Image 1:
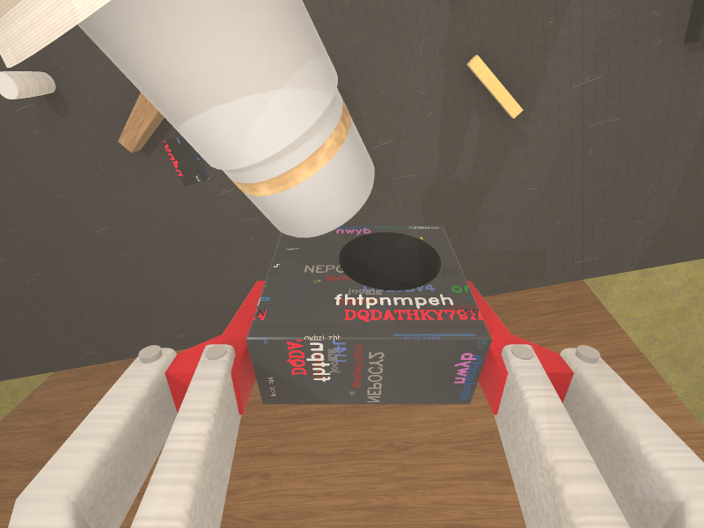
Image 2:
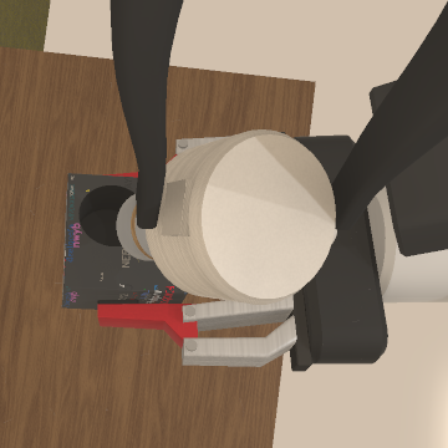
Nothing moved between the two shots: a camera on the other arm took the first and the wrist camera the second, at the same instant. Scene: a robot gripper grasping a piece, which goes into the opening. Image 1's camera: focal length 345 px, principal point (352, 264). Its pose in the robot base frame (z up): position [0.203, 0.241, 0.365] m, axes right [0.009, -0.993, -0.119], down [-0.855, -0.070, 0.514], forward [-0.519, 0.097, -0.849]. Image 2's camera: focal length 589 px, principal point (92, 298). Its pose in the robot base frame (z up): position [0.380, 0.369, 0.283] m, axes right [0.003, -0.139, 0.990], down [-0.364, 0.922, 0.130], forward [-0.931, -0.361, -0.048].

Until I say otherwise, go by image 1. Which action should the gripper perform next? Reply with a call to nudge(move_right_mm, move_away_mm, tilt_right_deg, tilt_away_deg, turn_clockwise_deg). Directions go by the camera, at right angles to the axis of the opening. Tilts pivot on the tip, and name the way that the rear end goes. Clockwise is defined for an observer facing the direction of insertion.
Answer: nudge(17.8, 10.8, 23, 20, 0)
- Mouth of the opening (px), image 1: (389, 258)
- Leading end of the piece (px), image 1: (322, 193)
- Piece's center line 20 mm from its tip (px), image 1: (274, 122)
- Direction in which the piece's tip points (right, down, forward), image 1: [0.40, 0.53, 0.75]
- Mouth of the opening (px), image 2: (113, 215)
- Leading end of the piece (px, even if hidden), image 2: (146, 226)
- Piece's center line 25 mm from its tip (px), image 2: (178, 224)
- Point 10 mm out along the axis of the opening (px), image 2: (116, 203)
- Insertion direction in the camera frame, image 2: [-0.08, 0.35, 0.93]
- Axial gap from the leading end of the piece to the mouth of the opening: 25.4 mm
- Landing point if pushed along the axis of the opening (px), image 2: (136, 253)
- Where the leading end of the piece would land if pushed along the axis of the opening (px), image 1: (327, 279)
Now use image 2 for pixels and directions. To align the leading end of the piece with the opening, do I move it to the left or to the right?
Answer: Left
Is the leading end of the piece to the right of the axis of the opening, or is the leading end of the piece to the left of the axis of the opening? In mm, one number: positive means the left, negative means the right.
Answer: -14.4
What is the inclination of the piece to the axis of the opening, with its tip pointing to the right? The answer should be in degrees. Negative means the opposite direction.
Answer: -23
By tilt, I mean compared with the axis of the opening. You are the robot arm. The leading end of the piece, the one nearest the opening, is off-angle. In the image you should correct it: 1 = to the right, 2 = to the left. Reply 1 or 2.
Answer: 1
